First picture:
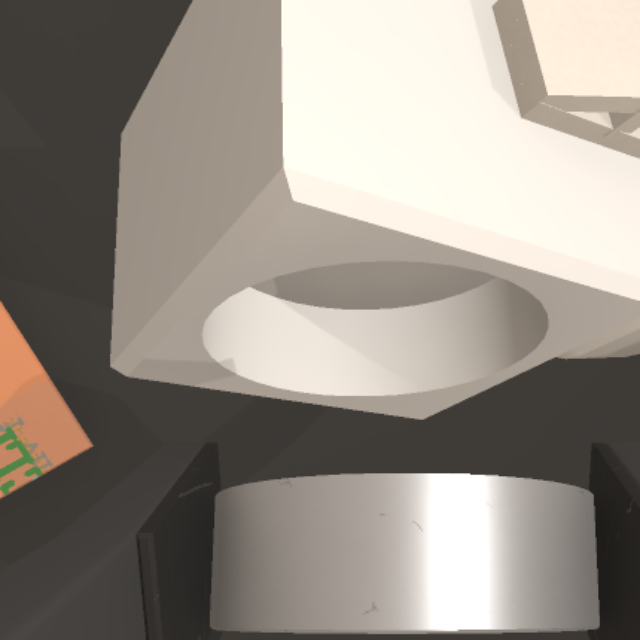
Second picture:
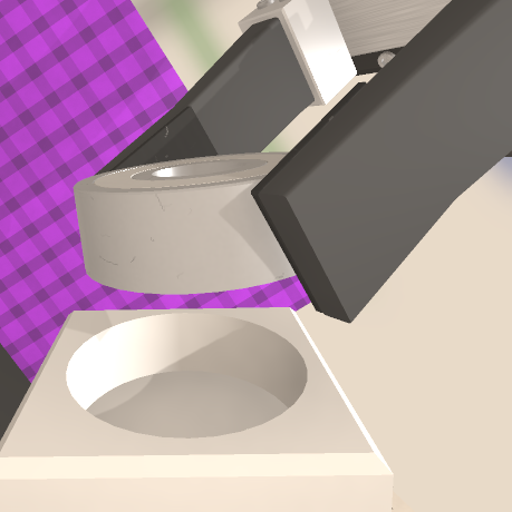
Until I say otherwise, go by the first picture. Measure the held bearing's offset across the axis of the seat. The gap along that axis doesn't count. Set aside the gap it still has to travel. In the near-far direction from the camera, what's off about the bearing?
It's too near the camera.
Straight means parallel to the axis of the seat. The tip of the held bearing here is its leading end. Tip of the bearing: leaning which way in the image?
Right
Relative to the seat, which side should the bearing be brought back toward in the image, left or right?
Left
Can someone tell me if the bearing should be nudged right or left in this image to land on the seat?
It should be nudged left.
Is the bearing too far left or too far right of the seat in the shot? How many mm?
Right, 2 mm
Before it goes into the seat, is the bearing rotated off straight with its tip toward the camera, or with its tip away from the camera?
It's rotated with its tip toward the camera.
